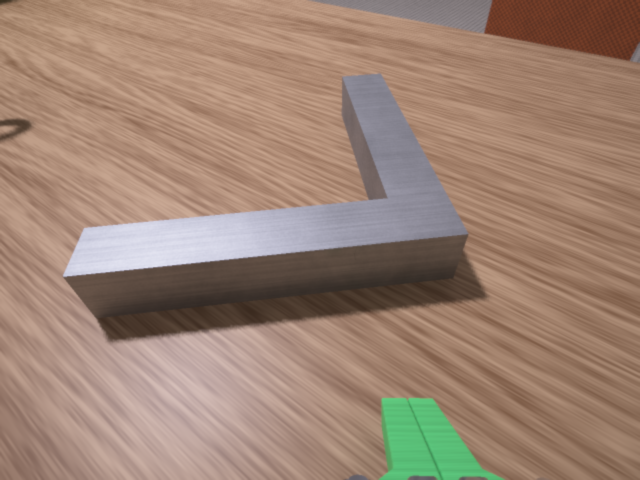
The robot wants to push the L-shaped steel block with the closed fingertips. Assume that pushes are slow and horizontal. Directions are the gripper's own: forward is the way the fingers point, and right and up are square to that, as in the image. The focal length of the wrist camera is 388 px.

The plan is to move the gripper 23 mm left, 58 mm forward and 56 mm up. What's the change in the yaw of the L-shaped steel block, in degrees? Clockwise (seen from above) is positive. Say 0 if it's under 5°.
0

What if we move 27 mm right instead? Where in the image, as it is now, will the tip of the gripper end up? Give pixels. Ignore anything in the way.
(486, 414)
